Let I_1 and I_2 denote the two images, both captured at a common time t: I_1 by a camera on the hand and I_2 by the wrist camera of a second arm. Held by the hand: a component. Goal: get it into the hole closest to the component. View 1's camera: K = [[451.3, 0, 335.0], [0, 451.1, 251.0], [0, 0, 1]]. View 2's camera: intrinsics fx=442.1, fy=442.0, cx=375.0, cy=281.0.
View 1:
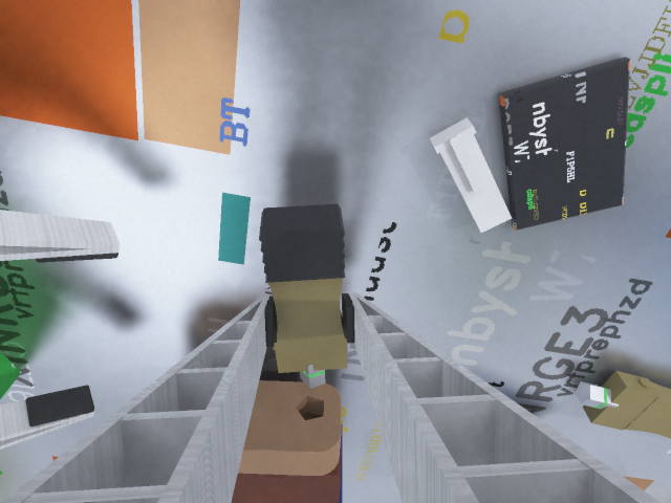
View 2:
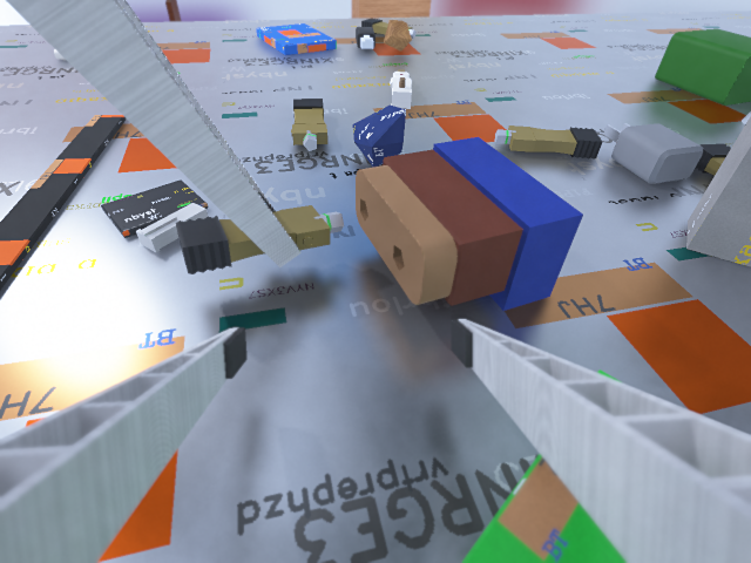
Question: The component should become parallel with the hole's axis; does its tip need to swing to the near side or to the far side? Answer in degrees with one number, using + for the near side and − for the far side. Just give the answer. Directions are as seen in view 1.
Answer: 4
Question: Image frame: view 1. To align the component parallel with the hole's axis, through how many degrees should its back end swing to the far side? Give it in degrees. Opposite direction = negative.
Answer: 4
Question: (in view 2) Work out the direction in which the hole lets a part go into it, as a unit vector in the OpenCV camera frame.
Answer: [0.92, -0.23, 0.31]
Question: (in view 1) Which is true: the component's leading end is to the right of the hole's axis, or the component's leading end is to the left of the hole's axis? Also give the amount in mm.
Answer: Right, 0.8 mm
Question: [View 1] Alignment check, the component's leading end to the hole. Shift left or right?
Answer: Left
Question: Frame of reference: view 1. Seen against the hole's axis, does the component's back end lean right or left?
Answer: Left
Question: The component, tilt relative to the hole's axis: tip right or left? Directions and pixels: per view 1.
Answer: Right
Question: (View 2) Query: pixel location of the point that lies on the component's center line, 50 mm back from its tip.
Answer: (214, 242)
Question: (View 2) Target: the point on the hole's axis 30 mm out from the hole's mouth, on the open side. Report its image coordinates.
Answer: (292, 223)
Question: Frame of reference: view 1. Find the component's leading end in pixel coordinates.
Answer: (314, 378)
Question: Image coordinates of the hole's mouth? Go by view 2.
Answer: (363, 209)
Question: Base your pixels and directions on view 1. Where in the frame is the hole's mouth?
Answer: (311, 407)
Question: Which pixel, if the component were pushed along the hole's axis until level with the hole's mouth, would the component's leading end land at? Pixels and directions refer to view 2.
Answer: (363, 216)
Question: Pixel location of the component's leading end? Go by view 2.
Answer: (340, 220)
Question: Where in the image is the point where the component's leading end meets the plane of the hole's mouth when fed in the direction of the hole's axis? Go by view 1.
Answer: (313, 398)
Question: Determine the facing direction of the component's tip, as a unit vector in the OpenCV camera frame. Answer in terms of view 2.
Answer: [0.89, -0.21, 0.40]
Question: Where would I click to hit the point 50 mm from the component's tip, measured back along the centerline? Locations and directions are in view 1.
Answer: (304, 255)
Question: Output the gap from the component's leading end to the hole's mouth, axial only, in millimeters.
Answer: 10.1 mm
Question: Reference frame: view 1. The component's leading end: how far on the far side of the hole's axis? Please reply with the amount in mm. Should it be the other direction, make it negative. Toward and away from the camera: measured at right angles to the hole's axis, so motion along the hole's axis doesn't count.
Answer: 3.6
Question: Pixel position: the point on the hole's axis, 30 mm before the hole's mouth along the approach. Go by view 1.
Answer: (312, 340)
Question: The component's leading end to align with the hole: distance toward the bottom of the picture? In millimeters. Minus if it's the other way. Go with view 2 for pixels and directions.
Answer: -2.6
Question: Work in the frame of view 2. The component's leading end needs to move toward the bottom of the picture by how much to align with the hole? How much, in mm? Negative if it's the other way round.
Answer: -2.6
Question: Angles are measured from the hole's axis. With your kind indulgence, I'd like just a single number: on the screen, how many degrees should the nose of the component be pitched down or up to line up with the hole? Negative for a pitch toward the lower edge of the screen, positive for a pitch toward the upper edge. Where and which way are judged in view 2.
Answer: +2°
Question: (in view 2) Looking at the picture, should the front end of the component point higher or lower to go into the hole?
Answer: higher
